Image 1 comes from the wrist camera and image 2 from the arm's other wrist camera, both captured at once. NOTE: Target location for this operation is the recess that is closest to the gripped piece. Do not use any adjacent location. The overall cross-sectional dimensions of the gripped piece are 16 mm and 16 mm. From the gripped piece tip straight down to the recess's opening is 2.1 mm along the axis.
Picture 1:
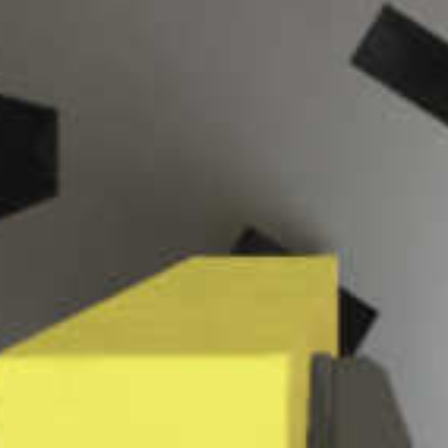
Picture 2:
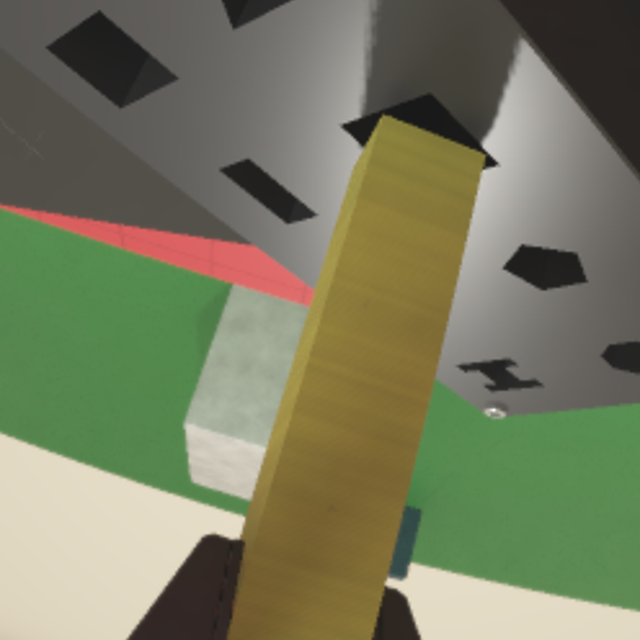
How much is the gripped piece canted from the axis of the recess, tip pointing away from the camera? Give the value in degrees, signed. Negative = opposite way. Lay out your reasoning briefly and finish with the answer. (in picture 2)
If it were straight, the gripped piece would be seen about 54° from end-on
It's seen about 56° from end-on
Its rear end leans 56 - 54 = 2° further from the camera, so its tip points nearer to the camera
Answer: -2

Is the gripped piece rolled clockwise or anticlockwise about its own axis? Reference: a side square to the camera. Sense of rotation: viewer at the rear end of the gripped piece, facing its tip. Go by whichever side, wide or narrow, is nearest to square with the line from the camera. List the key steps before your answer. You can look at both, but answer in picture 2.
Across its tip, its midline runs from [367, 141] to [466, 178]
Square to the camera, that would run from [366, 146] to [468, 174]
So it's rolled about 11° clockwise
Answer: clockwise

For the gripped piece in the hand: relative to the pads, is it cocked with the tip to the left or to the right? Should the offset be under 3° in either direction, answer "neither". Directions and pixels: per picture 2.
neither

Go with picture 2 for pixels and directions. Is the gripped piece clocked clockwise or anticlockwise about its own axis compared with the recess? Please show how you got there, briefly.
Across its tip, its midline runs from [367, 141] to [466, 178]
Matched to the recess, that would run from [384, 129] to [448, 188]
So it's rolled about 32° anticlockwise
Answer: anticlockwise
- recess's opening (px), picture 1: [270, 339]
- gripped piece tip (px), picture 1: [265, 333]
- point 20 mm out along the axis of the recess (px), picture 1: [256, 369]
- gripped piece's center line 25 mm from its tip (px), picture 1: [244, 362]
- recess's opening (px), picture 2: [419, 145]
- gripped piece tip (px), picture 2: [417, 160]
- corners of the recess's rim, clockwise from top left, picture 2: [339, 125], [430, 92], [500, 165], [410, 190]
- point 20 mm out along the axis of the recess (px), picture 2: [389, 256]
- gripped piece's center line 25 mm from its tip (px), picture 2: [377, 307]
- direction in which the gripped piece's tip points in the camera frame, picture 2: [0.22, -0.82, 0.53]
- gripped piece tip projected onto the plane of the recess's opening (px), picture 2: [420, 149]
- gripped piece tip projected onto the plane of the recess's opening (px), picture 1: [266, 330]
